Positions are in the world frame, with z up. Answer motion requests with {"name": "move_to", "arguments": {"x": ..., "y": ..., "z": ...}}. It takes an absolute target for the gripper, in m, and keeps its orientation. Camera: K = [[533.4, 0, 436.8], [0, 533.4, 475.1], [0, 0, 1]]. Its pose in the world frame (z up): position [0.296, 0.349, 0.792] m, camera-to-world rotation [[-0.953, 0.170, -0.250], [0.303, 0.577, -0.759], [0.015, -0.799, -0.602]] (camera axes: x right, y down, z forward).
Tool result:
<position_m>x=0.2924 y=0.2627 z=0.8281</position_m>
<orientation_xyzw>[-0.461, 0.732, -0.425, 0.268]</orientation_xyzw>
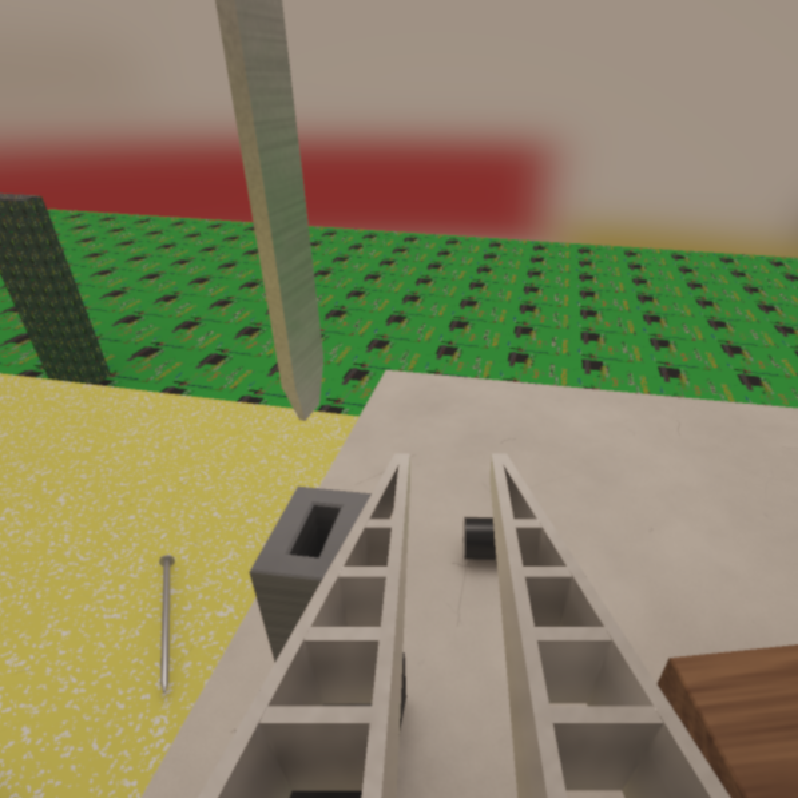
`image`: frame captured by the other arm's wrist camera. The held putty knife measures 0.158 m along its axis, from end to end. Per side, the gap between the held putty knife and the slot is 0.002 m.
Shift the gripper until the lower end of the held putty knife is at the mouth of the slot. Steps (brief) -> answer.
Now at x=0.2924 y=0.2627 z=0.8281
Move by x=0.0022 y=-0.0012 z=-0.0288
x: 0.2924 + 0.0022 = 0.2946
y: 0.2627 - 0.0012 = 0.2615
z: 0.8281 - 0.0288 = 0.7993
Answer: {"name": "move_to", "arguments": {"x": 0.2946, "y": 0.2615, "z": 0.7993}}
